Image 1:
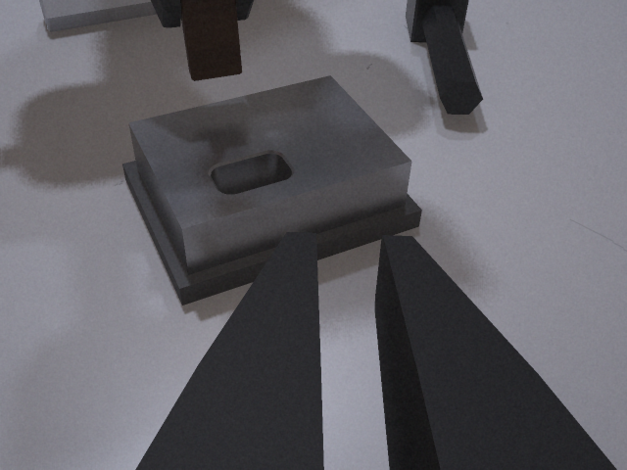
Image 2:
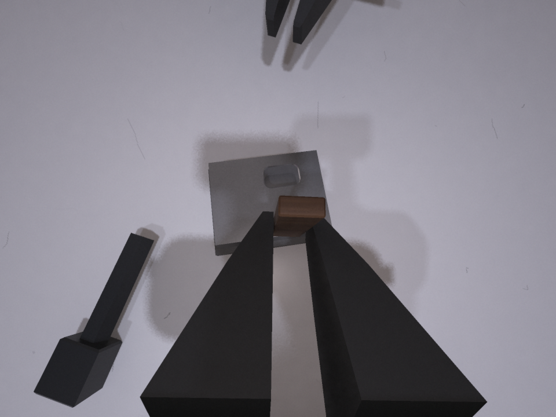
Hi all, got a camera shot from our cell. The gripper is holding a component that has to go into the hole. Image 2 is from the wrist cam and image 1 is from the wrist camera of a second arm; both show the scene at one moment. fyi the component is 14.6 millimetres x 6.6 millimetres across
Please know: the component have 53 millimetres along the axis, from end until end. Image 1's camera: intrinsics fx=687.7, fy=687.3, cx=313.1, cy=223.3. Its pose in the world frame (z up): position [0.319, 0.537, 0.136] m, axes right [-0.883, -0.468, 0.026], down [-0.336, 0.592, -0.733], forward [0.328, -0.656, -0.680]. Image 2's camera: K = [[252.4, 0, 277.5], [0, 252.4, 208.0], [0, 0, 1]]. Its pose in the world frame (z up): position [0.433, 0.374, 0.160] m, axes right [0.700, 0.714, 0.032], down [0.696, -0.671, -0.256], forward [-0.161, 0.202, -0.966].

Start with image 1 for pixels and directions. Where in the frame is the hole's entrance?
(251,171)
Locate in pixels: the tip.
(215,73)
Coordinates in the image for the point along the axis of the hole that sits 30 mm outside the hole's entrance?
(246,71)
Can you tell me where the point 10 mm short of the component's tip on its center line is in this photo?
(211,40)
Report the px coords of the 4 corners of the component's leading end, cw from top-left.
(191,72), (236,65), (240,74), (194,81)
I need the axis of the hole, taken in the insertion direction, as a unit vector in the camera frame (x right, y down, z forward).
[-0.03, 0.73, 0.68]
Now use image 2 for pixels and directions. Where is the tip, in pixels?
(286,230)
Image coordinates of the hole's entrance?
(281,175)
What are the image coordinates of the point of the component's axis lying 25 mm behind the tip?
(291,222)
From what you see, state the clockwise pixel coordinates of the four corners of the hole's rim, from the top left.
(262,168), (296,163), (300,183), (265,187)
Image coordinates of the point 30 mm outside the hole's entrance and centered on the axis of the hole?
(284,151)
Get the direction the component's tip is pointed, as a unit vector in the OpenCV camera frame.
[-0.06, 0.22, 0.97]
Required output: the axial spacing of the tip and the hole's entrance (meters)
0.0103
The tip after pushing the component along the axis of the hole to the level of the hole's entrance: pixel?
(284,233)
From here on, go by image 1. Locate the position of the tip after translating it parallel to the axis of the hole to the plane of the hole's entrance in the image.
(218,103)
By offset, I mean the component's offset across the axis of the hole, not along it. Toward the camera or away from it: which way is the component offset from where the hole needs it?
Away
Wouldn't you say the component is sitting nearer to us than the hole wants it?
No
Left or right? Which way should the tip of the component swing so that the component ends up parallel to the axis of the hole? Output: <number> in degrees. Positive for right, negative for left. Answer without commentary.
-2
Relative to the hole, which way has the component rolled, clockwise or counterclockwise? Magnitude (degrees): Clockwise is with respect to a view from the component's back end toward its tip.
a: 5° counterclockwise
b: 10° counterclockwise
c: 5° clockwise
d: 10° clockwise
d
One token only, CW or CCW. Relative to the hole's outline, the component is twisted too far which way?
CW
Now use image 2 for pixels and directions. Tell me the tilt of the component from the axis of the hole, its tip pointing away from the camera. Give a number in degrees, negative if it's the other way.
2
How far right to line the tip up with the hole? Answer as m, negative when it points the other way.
-0.0080
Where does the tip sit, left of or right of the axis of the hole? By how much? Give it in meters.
0.0080 m right
